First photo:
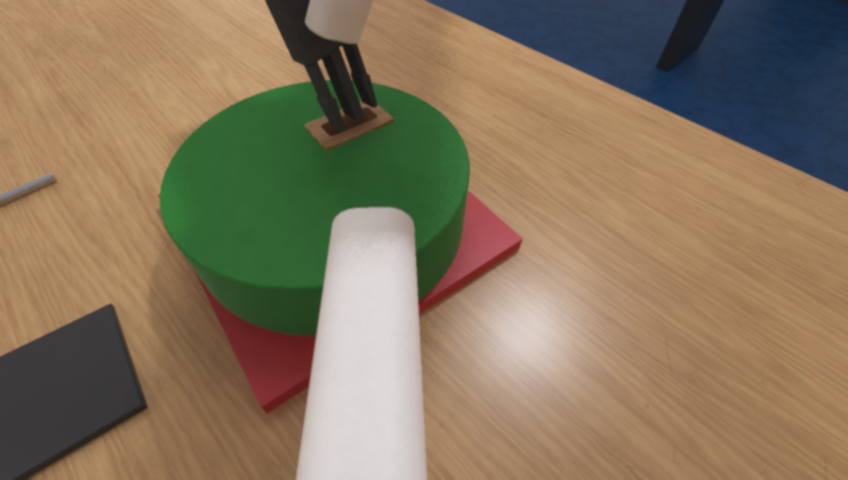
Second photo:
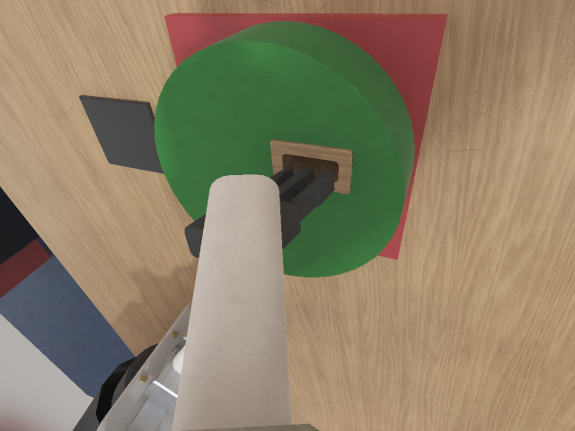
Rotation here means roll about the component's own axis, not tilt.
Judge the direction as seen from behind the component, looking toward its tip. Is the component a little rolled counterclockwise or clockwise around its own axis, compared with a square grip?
Counterclockwise
